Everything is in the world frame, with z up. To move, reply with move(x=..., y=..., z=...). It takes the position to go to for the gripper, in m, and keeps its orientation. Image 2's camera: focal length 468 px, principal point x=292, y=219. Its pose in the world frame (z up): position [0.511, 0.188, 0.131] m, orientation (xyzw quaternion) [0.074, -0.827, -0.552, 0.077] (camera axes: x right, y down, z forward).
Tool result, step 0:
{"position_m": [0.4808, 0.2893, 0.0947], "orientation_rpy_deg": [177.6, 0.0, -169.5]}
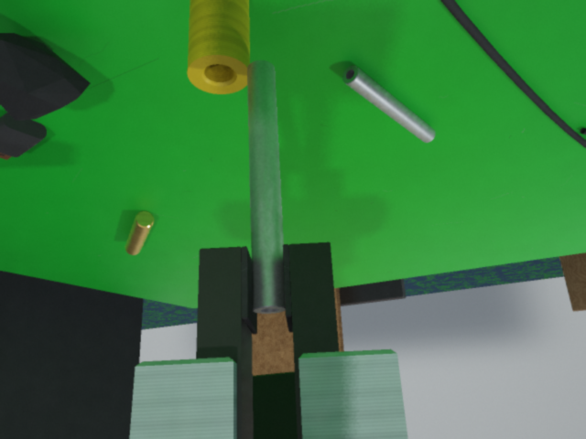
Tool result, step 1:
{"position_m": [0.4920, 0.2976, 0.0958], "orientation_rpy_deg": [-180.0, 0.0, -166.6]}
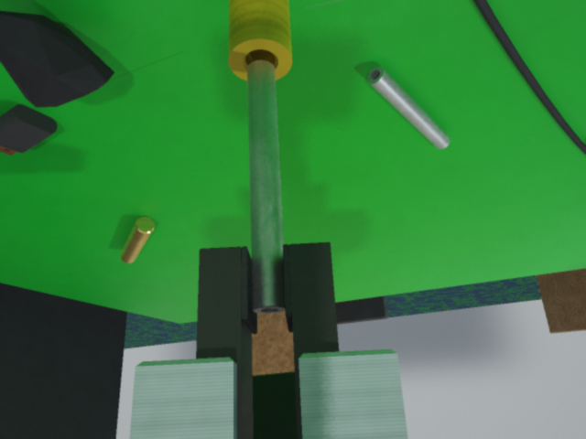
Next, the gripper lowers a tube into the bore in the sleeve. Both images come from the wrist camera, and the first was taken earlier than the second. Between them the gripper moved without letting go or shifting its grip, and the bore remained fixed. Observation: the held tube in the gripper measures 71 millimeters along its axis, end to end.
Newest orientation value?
[-180.0, 0.0, -166.6]
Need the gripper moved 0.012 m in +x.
move(x=0.5040, y=0.2976, z=0.0958)
